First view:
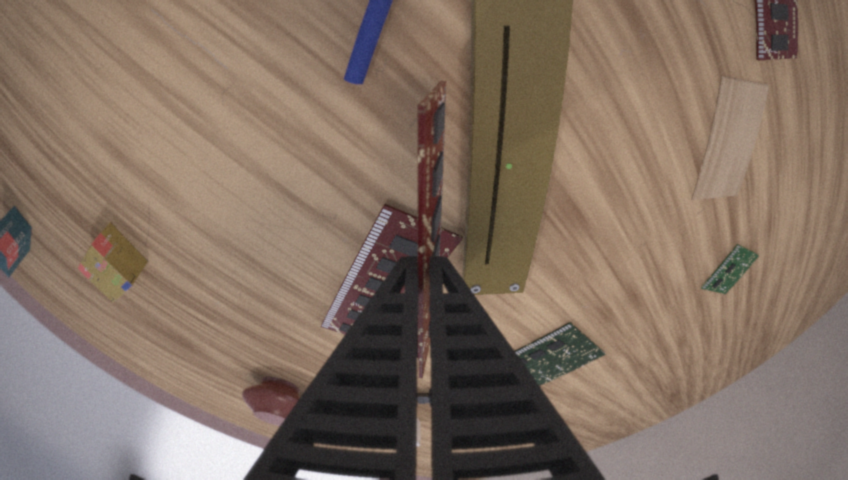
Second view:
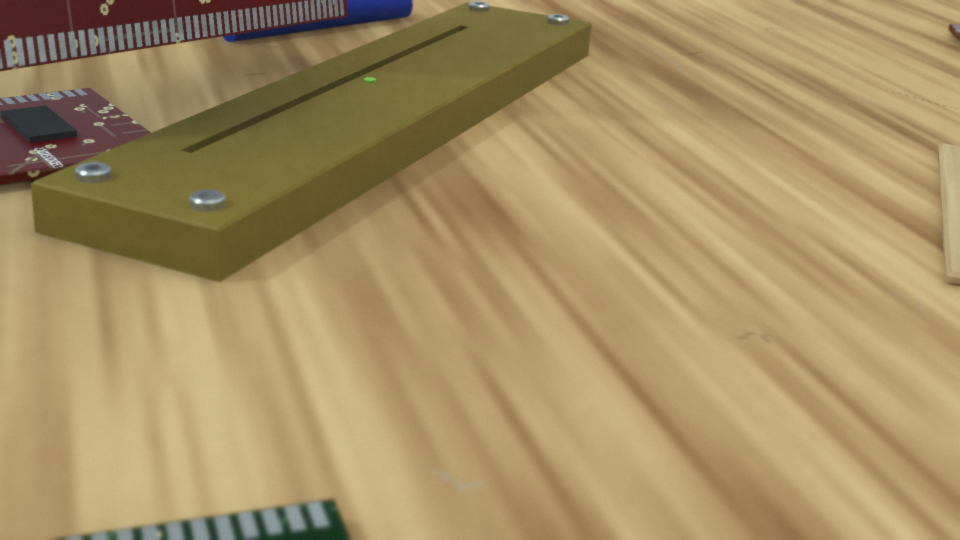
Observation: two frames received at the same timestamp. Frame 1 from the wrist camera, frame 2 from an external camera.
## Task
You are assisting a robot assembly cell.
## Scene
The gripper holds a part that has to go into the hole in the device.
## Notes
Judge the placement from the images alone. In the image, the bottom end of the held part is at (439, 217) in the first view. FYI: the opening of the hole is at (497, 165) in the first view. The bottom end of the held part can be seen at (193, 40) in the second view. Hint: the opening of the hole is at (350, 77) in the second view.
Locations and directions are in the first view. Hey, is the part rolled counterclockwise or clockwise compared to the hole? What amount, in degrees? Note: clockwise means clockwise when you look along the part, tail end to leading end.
Clockwise, 2°
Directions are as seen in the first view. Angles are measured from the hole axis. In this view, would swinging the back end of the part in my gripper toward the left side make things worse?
Yes
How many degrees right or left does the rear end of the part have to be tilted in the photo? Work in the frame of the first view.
8° right.
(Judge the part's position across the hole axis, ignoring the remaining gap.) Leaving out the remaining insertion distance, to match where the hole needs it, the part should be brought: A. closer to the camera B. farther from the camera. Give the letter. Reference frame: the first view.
A
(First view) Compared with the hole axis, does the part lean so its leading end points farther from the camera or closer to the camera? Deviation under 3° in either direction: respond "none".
Farther
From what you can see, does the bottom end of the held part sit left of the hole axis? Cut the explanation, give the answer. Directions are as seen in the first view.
Yes
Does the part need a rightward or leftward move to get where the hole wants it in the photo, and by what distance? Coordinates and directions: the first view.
Rightward, 23.0 mm
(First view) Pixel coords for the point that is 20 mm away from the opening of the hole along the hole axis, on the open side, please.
(510, 198)
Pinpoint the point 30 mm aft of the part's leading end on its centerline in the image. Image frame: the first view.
(423, 274)
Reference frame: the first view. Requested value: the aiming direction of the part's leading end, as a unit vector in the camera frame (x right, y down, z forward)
[0.17, -0.57, 0.80]
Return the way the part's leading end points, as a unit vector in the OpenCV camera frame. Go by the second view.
[0.05, 0.96, 0.26]
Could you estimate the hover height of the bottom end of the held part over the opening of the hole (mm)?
6.4 mm
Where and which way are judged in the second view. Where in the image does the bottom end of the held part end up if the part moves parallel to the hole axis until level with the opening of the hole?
(194, 78)
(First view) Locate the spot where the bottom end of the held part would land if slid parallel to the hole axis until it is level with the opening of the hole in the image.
(438, 206)
